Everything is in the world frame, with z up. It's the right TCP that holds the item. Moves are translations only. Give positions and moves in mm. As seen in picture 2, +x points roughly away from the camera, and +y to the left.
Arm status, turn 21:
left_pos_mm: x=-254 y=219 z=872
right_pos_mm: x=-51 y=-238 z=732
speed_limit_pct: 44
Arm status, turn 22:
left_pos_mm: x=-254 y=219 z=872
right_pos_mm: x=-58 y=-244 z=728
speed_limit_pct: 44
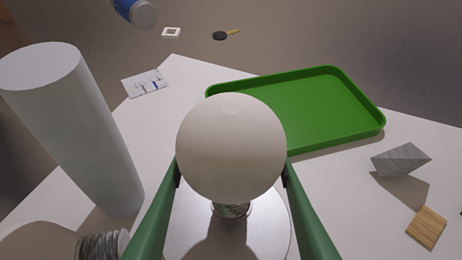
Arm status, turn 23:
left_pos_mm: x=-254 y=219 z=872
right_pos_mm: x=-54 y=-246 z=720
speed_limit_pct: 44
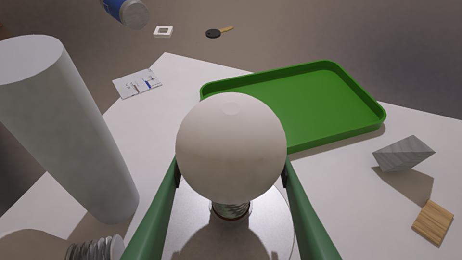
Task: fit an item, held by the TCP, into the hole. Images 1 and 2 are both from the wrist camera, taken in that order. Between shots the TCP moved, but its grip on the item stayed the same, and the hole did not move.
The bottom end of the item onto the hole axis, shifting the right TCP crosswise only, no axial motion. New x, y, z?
x=-54 y=-246 z=720
